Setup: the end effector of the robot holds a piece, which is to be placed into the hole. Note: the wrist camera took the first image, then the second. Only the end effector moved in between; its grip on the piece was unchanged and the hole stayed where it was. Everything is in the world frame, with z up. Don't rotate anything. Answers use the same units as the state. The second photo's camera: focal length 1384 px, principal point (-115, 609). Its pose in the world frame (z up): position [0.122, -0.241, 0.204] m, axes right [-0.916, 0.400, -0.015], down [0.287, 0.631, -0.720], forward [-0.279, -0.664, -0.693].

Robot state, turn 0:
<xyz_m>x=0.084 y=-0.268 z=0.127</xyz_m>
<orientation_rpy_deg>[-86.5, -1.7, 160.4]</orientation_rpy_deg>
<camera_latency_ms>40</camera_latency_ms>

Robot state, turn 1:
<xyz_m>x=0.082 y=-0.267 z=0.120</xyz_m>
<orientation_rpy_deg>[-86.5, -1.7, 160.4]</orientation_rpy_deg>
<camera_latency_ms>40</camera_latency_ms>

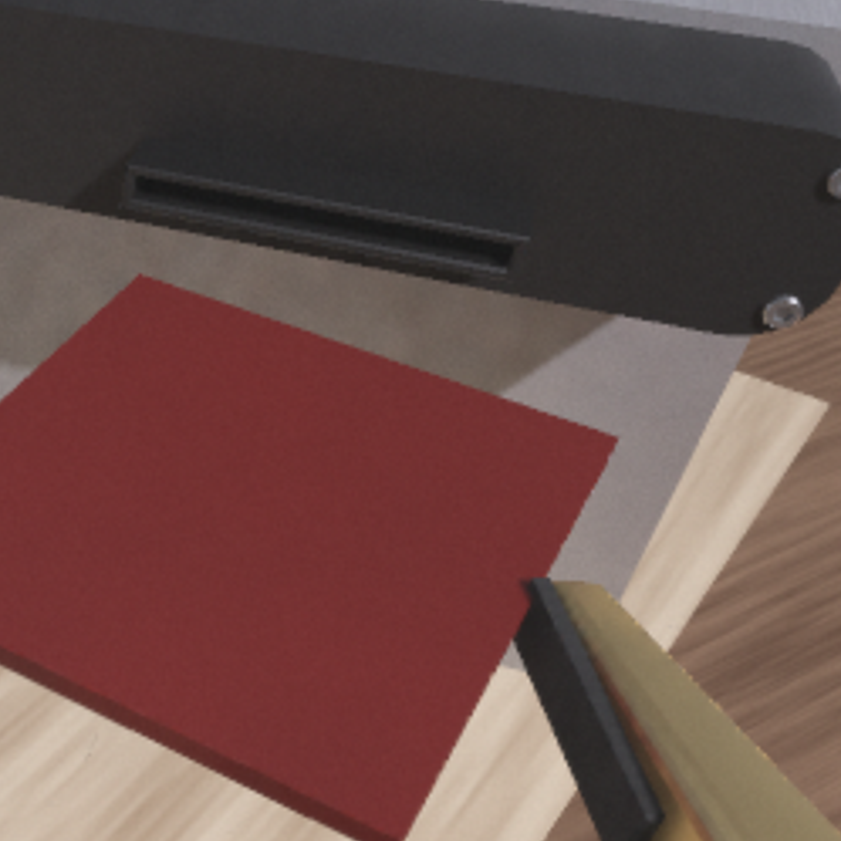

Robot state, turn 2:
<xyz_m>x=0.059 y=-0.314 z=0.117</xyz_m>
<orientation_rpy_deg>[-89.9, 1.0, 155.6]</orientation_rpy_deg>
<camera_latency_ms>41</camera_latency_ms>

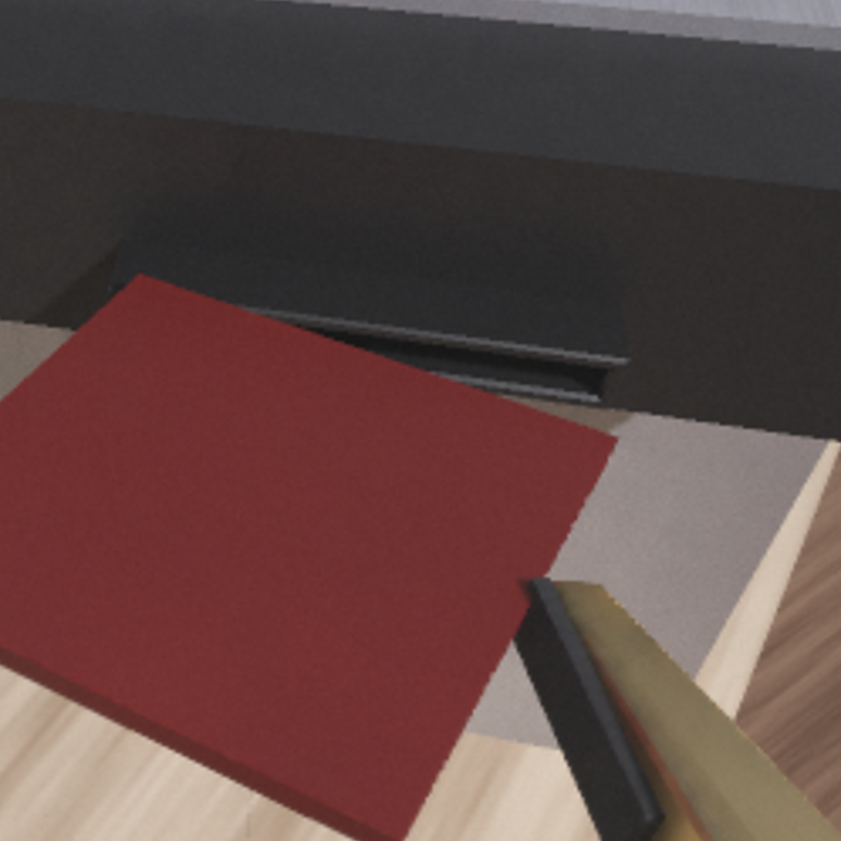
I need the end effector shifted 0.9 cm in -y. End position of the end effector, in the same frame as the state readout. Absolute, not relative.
x=0.059 y=-0.323 z=0.117
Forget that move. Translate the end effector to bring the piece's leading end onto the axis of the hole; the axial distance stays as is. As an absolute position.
x=0.059 y=-0.314 z=0.112
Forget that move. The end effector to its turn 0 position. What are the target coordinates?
x=0.084 y=-0.268 z=0.127
